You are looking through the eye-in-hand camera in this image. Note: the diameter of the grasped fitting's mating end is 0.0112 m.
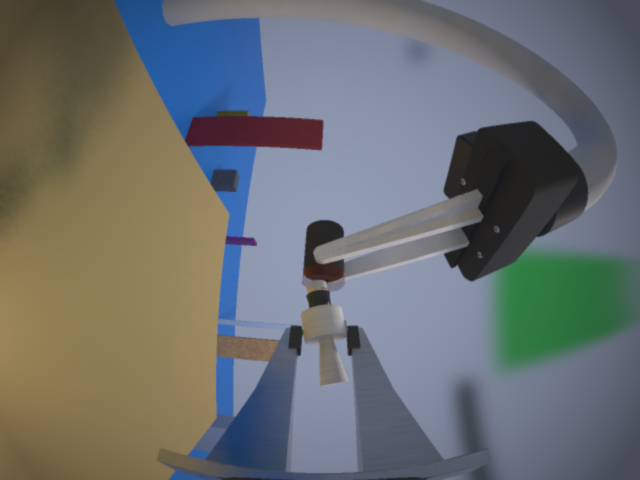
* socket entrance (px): (323, 284)
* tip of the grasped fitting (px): (316, 284)
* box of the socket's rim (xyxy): [314, 280, 332, 287]
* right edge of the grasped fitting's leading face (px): (325, 283)
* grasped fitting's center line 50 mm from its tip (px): (332, 374)
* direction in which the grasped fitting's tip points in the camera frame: [-0.17, -0.82, 0.55]
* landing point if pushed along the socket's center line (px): (316, 271)
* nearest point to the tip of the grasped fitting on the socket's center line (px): (322, 295)
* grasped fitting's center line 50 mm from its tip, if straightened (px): (312, 376)
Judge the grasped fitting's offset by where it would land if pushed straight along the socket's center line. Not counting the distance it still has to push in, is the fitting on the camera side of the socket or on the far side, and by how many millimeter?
On the camera side, 16 mm.
